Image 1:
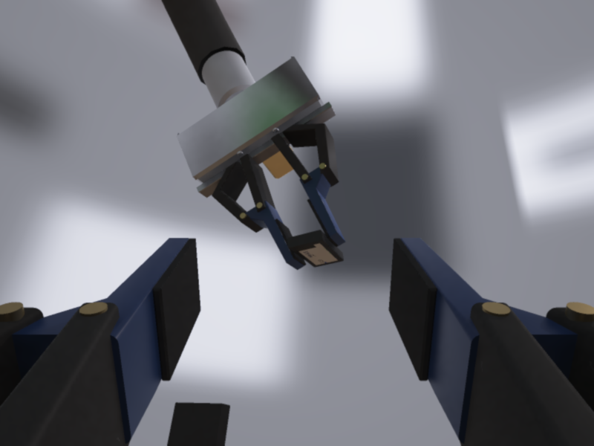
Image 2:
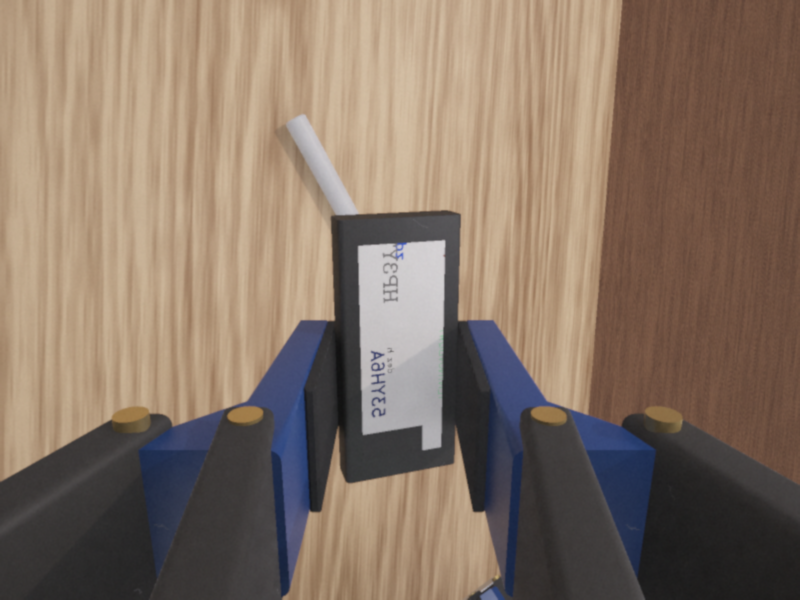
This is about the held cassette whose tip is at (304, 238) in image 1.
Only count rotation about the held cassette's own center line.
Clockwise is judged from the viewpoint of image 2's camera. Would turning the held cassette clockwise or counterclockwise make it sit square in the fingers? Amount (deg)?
Clockwise, 18 deg
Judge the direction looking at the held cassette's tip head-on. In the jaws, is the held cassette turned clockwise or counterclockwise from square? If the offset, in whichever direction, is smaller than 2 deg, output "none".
Clockwise
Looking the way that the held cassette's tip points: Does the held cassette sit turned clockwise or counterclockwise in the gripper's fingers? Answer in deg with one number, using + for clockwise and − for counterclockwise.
-18
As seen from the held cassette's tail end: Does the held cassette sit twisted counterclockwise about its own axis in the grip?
Yes
